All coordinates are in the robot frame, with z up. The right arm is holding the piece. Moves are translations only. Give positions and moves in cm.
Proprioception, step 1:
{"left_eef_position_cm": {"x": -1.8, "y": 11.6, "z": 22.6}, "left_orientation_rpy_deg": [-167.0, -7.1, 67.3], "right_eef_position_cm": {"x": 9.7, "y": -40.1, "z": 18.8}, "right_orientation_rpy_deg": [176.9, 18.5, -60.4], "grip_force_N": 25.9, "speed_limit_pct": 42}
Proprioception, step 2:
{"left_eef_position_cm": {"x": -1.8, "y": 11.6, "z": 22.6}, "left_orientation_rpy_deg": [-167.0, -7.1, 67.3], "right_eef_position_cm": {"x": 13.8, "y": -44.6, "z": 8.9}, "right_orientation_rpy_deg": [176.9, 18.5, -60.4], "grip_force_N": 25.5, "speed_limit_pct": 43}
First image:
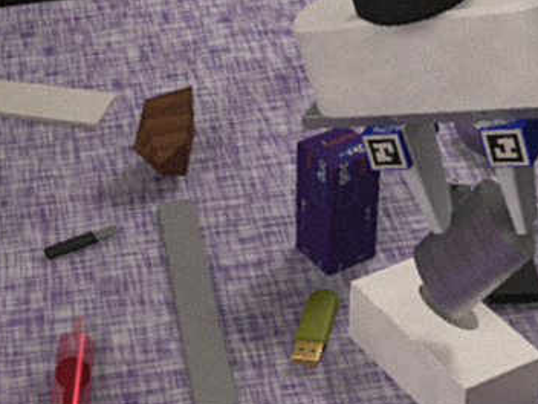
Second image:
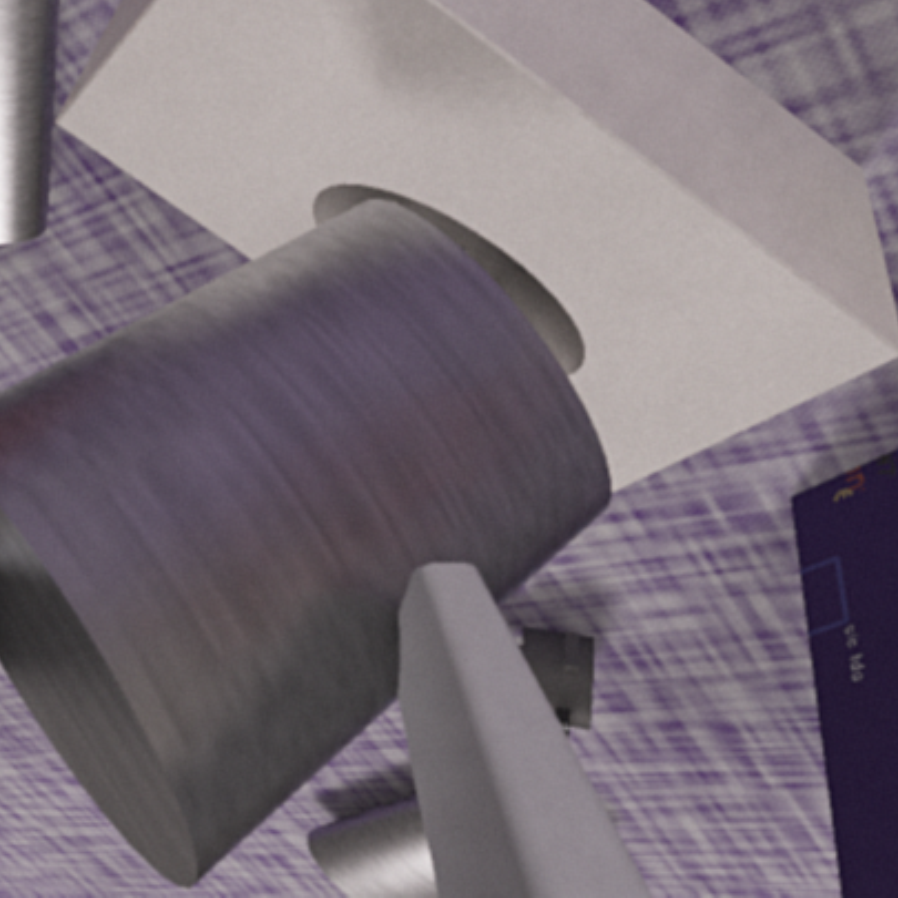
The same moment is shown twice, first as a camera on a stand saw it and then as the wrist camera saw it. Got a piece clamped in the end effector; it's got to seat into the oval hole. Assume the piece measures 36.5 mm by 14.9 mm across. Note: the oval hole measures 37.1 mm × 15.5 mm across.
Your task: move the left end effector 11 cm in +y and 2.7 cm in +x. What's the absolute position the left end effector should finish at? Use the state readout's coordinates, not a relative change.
{"x": 0.9, "y": 22.6, "z": 22.6}
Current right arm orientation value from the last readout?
[176.9, 18.5, -60.4]
